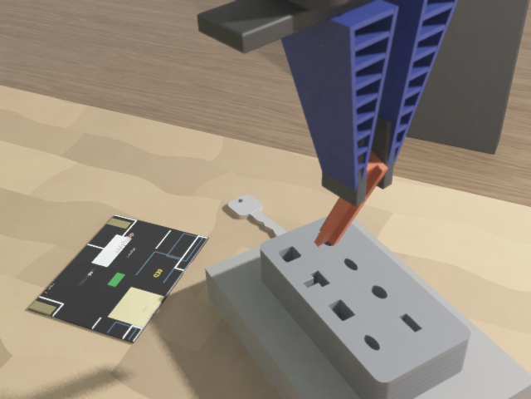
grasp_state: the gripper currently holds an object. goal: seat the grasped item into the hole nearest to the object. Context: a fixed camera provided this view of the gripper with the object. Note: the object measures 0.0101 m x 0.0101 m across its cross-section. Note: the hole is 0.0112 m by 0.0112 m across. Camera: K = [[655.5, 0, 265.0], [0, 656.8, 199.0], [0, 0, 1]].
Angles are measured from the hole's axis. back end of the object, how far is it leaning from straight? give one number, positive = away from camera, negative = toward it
-18°
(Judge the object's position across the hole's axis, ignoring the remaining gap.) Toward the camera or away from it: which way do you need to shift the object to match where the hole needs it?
Away
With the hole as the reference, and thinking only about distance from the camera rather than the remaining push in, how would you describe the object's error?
Closer to the camera than the target
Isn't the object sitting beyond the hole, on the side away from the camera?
No
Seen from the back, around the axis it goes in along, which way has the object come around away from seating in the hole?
Counterclockwise
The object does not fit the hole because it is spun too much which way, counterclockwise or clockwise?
counterclockwise
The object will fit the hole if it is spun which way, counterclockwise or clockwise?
clockwise
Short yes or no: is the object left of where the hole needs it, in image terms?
No
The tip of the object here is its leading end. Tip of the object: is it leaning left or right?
Left.
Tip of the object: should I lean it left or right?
Right.
